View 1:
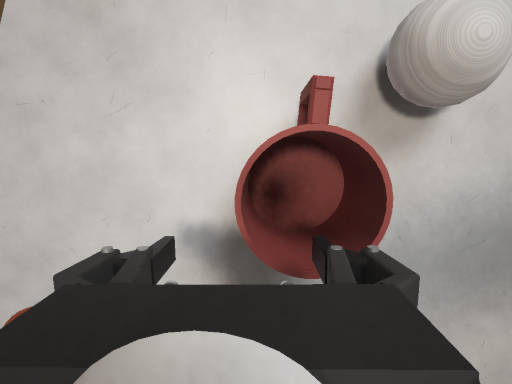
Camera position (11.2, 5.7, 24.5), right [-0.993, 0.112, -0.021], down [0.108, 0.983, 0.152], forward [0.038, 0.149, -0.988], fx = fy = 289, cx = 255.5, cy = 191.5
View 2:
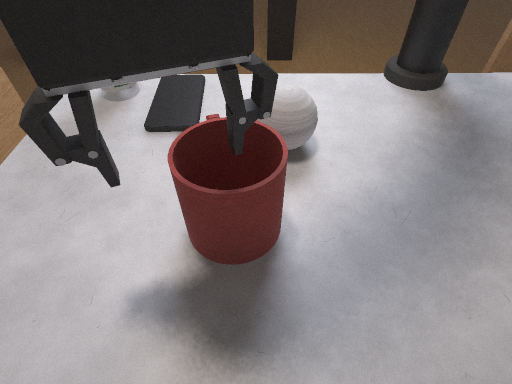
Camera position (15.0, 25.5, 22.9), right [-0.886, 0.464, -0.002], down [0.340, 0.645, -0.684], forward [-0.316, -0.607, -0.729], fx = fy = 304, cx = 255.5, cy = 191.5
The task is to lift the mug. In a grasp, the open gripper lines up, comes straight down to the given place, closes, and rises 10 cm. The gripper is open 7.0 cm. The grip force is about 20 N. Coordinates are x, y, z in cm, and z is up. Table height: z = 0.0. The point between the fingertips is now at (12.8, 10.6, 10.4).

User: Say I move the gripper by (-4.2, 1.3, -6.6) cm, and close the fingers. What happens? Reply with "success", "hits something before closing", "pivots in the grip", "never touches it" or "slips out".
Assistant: hits something before closing

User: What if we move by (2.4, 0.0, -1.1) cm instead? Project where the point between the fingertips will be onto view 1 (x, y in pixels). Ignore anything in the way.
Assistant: (202, 245)

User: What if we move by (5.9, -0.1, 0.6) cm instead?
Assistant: (124, 262)
